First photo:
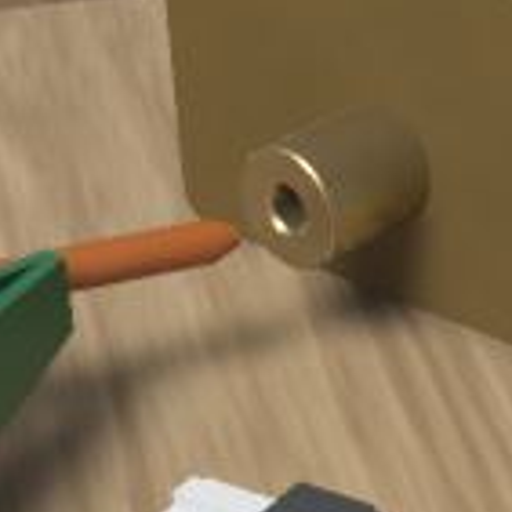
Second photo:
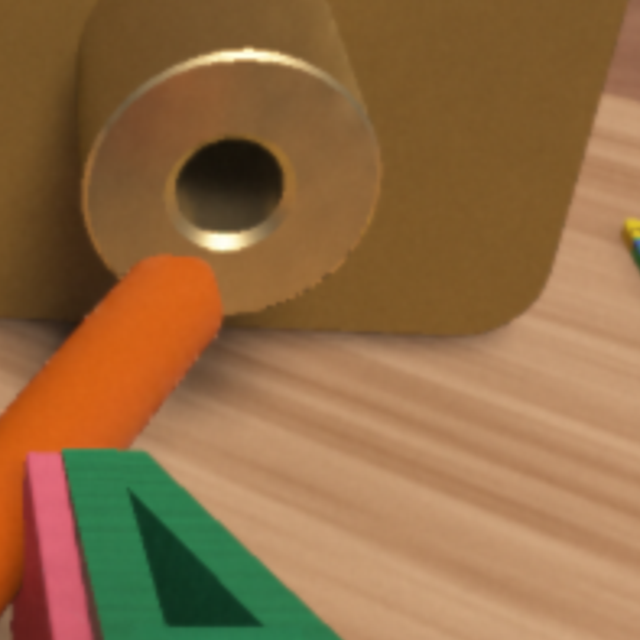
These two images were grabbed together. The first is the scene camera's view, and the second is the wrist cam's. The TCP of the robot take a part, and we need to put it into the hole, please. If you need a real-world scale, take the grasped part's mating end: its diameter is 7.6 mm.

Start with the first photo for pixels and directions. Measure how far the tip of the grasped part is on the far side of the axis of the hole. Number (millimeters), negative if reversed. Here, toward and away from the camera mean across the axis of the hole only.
4.0
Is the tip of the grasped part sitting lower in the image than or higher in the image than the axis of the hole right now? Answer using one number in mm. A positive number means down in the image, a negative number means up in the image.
0.4
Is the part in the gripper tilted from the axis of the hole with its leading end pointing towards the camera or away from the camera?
Towards
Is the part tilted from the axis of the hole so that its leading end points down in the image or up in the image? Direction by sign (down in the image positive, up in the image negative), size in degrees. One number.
14
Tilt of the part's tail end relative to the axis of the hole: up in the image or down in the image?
Up
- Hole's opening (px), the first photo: (285, 209)
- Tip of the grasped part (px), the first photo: (237, 236)
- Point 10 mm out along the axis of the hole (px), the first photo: (242, 230)
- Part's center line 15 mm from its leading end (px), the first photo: (150, 253)
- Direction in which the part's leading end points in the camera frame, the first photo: [0.93, -0.20, 0.31]
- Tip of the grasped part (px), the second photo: (192, 277)
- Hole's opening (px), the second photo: (230, 192)
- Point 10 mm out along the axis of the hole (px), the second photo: (243, 258)
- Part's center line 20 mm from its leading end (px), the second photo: (83, 409)
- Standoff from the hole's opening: 8.6 mm
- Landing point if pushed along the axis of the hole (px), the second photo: (184, 220)
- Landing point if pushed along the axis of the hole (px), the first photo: (273, 218)
